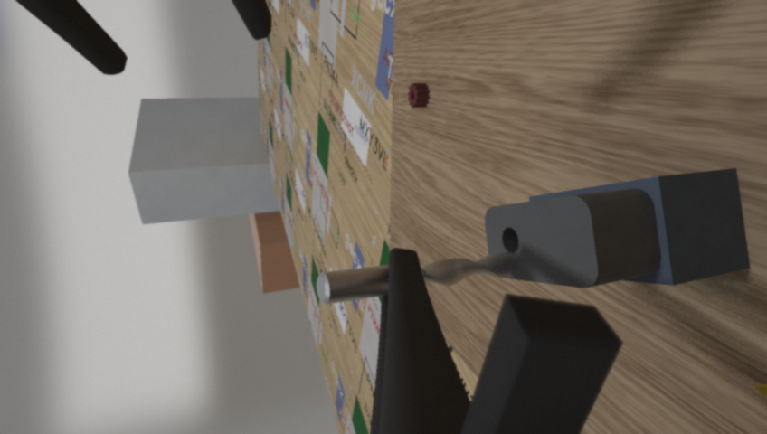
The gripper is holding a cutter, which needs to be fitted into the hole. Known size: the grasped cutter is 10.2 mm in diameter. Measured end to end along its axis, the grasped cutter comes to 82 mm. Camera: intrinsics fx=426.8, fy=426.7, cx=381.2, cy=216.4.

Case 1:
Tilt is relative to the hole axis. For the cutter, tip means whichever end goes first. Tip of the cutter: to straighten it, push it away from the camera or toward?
Toward
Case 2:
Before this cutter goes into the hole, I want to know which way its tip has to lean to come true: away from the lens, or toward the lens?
Toward the lens
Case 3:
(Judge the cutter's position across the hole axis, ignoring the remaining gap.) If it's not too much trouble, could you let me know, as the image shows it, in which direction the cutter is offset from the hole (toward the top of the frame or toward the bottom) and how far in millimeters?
Toward the bottom of the frame, 9.4 mm
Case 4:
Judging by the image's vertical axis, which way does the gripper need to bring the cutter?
Up
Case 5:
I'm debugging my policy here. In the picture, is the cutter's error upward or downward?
Downward
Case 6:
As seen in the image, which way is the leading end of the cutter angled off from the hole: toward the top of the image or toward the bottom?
bottom
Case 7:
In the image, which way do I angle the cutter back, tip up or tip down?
Tip up
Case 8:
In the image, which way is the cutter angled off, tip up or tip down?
Tip down
